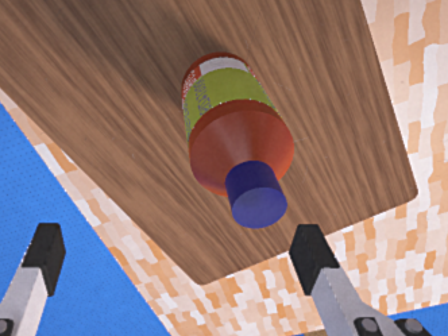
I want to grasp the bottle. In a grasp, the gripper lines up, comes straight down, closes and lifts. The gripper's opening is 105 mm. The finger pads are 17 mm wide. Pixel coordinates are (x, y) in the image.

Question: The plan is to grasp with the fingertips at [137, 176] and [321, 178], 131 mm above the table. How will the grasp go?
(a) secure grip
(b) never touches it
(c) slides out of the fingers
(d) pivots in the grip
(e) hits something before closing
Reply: a
